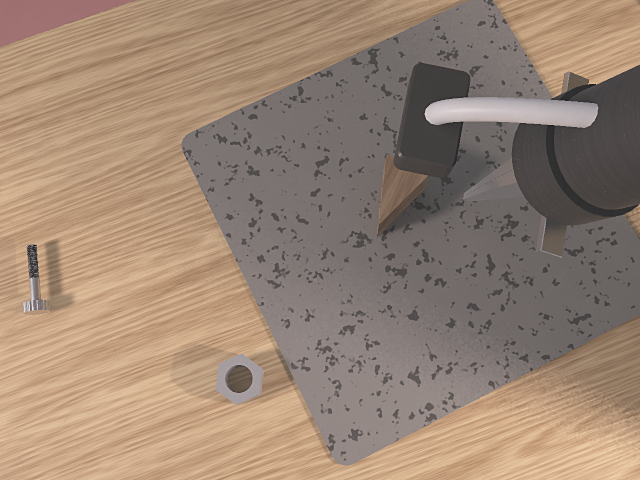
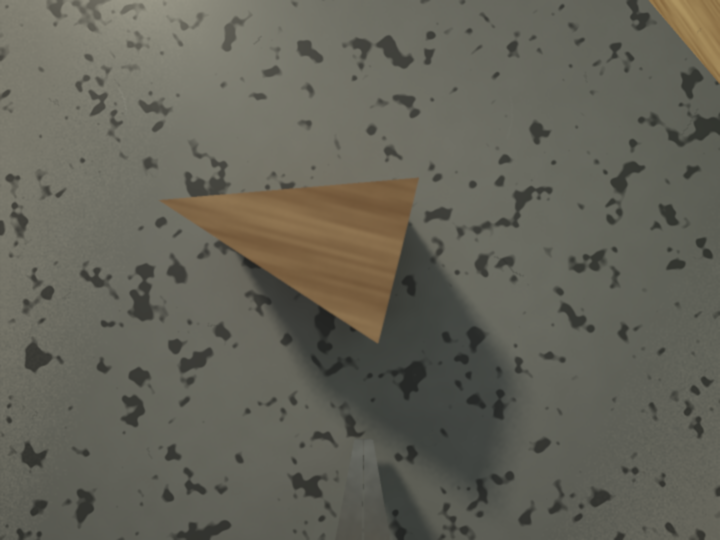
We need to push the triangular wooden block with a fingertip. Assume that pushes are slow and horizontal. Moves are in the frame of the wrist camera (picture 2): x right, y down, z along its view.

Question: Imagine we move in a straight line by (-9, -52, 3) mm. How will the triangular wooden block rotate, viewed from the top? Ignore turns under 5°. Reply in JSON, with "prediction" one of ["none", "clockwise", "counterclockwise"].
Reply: {"prediction": "counterclockwise"}
